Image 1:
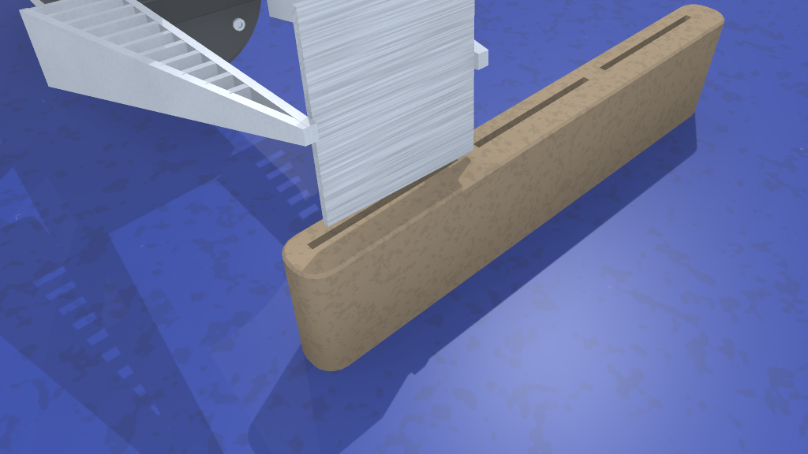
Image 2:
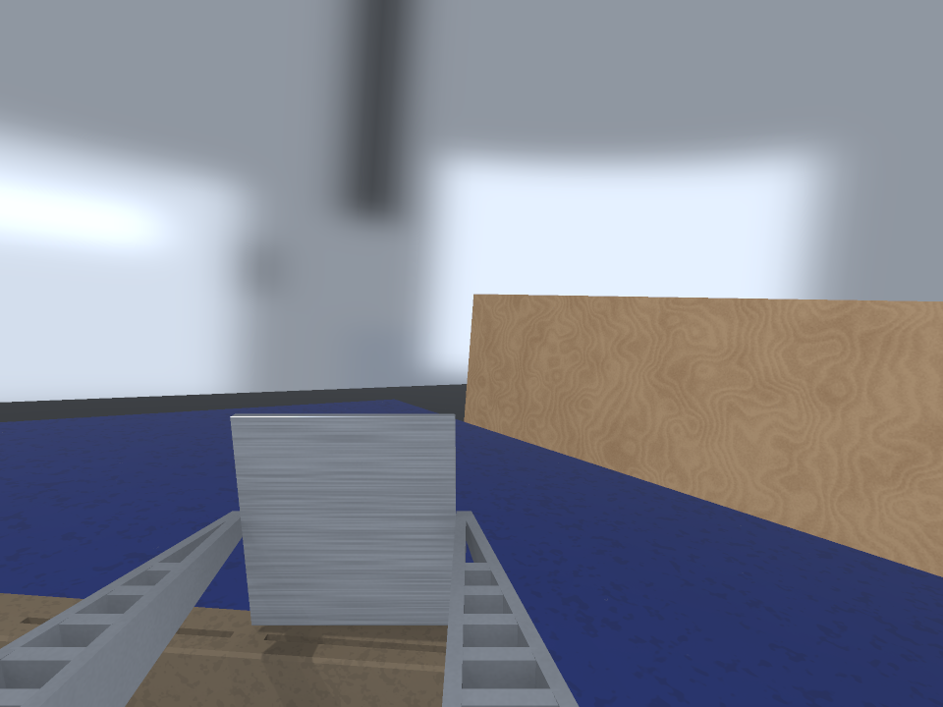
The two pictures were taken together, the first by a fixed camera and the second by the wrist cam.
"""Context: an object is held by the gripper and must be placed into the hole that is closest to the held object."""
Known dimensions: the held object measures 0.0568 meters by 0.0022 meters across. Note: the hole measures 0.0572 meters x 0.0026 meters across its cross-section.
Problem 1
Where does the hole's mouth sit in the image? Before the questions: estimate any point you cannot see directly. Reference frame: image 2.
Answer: (369, 644)
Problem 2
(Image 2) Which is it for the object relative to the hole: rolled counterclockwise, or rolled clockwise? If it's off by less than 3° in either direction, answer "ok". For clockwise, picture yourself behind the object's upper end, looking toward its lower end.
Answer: ok
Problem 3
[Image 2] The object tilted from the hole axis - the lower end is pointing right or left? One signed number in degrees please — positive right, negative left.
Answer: 5.5
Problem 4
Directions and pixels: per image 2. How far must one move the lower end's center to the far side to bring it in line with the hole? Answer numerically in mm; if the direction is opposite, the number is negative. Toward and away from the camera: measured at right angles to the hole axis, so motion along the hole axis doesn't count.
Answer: -3.0
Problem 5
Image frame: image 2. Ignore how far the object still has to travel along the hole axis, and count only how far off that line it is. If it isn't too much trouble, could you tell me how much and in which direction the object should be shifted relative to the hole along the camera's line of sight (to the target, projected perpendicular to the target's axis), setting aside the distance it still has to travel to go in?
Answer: 3.0 mm toward the camera
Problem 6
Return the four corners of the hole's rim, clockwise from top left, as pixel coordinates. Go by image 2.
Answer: (267, 634), (472, 648), (472, 654), (263, 640)
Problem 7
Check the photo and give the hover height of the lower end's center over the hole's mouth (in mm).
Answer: 4.4 mm
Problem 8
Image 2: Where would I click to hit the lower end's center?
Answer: (355, 622)
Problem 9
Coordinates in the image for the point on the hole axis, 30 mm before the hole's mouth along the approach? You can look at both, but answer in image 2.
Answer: (375, 539)
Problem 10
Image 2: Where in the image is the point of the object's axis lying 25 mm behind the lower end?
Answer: (350, 542)
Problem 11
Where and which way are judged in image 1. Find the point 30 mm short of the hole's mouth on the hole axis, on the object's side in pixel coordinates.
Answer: (382, 117)
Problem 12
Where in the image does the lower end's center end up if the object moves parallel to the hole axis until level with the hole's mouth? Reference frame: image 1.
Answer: (404, 196)
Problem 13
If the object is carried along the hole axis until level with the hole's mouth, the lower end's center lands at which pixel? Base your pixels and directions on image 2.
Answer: (354, 637)
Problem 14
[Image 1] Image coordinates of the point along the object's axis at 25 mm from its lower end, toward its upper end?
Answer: (398, 108)
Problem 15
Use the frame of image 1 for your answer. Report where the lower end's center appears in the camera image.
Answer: (403, 185)
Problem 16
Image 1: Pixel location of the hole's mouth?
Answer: (387, 199)
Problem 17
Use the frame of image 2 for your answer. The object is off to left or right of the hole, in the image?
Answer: Left
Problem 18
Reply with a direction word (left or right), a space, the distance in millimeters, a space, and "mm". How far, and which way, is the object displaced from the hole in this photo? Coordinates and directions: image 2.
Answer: left 4.3 mm
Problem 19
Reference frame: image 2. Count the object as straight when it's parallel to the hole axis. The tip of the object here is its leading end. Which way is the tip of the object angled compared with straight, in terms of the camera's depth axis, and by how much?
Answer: Away from the camera, 6.6°
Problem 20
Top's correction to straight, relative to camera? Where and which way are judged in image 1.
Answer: 8.5° toward the camera.
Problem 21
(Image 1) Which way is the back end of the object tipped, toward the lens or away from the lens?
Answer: Away from the lens
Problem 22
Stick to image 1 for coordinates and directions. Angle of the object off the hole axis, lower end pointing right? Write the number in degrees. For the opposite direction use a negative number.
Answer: 1.4
